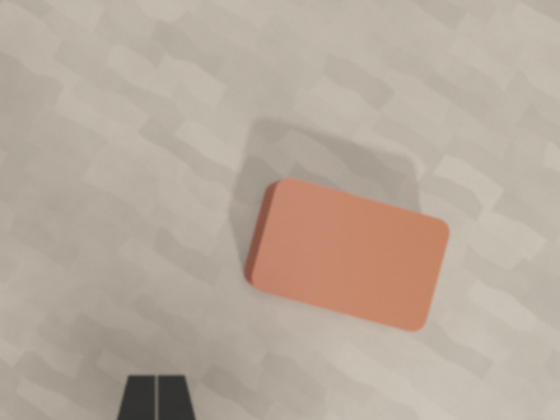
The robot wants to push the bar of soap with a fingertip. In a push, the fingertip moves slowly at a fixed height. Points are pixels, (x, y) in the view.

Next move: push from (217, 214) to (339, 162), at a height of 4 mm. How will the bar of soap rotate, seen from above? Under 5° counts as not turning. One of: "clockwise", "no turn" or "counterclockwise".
clockwise
